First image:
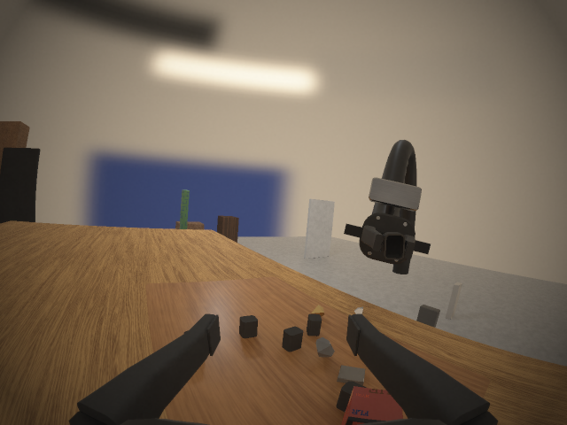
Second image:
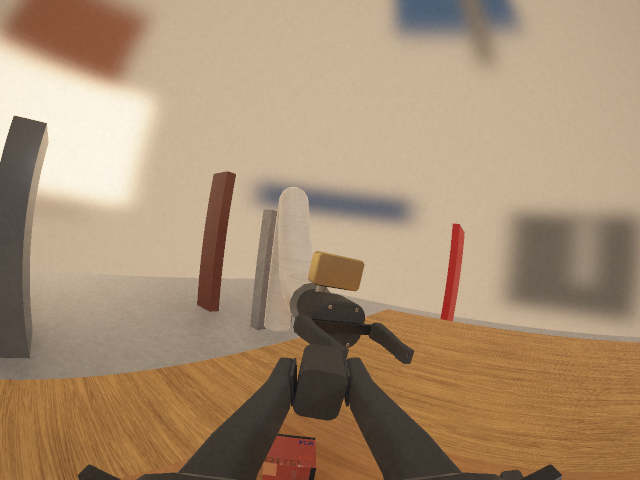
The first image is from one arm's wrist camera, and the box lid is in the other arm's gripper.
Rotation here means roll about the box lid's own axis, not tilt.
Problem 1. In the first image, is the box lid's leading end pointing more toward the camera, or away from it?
Toward
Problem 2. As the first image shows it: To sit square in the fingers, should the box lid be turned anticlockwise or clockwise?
Clockwise
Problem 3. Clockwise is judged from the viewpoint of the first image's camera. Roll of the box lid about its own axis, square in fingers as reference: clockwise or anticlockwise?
Anticlockwise
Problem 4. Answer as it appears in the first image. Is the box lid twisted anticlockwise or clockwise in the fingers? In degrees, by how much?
12° anticlockwise
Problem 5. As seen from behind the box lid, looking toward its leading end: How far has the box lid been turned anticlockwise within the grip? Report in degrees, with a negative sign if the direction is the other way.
-12
